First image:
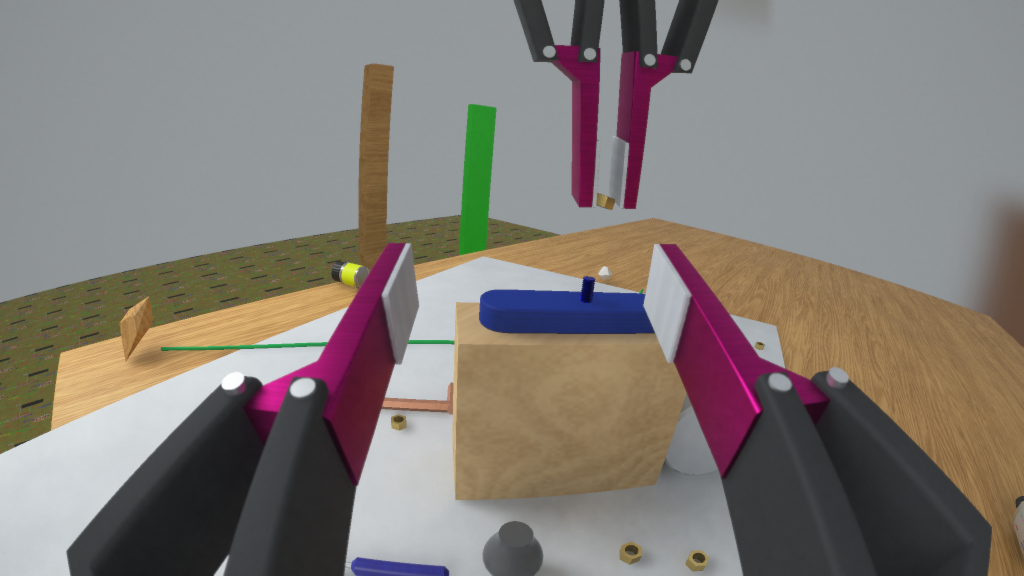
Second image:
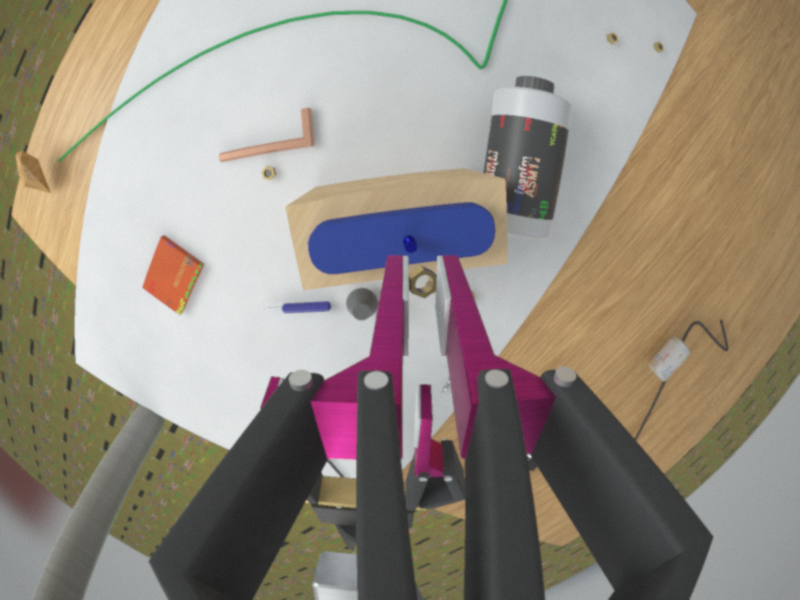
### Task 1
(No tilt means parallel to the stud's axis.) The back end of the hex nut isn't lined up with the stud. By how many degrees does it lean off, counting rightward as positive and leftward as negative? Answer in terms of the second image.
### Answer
+12°
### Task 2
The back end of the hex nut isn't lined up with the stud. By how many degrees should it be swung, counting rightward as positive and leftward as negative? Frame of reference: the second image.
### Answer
-12°
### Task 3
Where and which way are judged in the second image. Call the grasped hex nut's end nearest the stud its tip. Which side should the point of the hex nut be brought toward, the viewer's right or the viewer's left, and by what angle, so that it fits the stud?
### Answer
The viewer's right, 12°
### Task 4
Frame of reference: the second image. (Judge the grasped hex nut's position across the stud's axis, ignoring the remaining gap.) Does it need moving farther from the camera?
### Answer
No.
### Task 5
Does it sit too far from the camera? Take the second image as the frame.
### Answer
Yes.
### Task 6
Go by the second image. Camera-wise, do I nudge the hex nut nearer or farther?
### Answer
nearer
